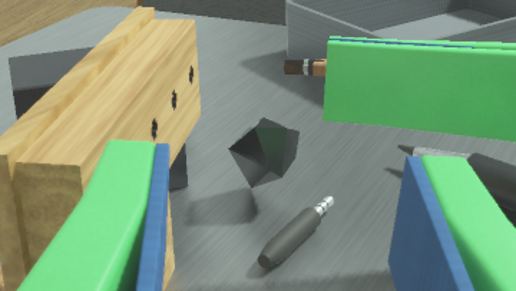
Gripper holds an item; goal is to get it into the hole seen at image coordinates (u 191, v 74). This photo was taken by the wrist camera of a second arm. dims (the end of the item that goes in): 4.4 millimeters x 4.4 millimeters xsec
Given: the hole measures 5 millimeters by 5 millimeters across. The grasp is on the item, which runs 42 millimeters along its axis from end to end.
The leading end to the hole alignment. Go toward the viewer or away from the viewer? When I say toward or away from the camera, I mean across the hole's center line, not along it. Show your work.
Leading end at (284, 66), hole at (191, 74)
Gap along the axis ≈ 22.6 mm
Pushed straight in, it lands at (212, 64)
Its miss has a component of 20.8 px away from the viewer
Scale that way ≈ 0.79 px/mm
Offset = 20.8 / 0.79 = 26.3 mm
Answer: Toward
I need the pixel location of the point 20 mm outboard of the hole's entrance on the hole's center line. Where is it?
(261, 76)
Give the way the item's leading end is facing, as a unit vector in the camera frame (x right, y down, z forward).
[-0.98, -0.03, 0.19]
